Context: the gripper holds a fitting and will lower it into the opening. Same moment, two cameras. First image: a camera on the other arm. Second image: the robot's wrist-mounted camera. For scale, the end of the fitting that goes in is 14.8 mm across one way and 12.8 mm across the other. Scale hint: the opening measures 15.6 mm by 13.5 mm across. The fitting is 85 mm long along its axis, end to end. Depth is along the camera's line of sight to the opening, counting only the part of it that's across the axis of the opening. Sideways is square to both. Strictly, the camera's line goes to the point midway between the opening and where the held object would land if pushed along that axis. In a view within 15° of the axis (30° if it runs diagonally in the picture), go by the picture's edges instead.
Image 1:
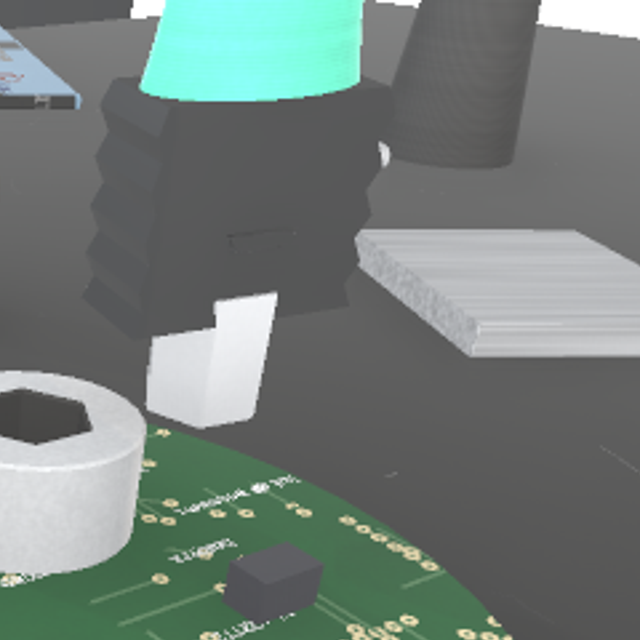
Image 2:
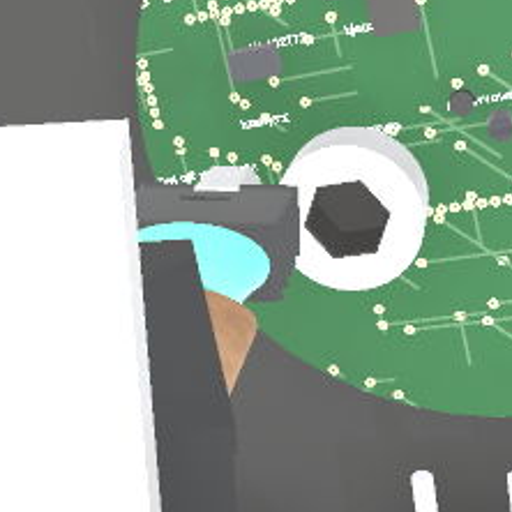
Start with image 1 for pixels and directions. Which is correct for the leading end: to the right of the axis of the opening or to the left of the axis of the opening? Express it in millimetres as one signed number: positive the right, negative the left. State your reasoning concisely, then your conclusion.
Leading end at [198, 401], opening at [28, 415]
Gap along the axis ≈ 0.6 mm
Pushed straight in, it lands at [197, 406]
Its miss has a component of 165.9 px to the right
Scale that way ≈ 8.29 px/mm
Offset = 165.9 / 8.29 = 20.0 mm
Final answer: 20.0
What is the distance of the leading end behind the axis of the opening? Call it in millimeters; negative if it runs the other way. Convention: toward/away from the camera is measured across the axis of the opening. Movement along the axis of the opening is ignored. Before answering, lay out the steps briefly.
Image 1: leading end at [198, 401], opening at [28, 415]
Image 2: leading end at [233, 198], opening at [346, 219]
Let g be the gap along the axis, d the offset away from image 1's camera, and s the offset to the right in image 1
s ≈ 20.0 mm
In image 1 it looks 3.1 mm out along the axis: 0.92 g + 0.4 d - 0.03 s = 3.1
In image 2 it looks 3.8 mm out along the axis: 0.37 g + 0.91 d - 0.18 s = 3.8
Solving: g = 0.6 mm, d = 7.9 mm
Final answer: 7.9
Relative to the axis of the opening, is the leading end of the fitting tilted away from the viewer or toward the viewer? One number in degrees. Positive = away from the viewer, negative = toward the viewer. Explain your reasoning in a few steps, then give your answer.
If it were straight, the fitting would be seen about 68° from end-on
It's seen about 64° from end-on
Its tail end leans 68 - 64 = 4° toward the viewer, so its leading end points away from the viewer
Final answer: 4
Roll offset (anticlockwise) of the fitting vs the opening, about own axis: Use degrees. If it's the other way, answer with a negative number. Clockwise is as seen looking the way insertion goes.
-11
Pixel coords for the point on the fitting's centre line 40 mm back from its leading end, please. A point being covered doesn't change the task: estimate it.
[257, 46]
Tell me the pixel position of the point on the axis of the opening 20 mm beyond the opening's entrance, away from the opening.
[43, 247]
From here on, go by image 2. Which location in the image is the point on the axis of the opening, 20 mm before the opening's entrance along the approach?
[331, 261]
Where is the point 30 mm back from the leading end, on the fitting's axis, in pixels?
[198, 249]
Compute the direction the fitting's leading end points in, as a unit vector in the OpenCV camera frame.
[0.21, -0.17, 0.96]
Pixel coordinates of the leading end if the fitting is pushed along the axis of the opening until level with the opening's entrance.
[234, 197]
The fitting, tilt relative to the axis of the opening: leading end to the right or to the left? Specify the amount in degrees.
left, 1°
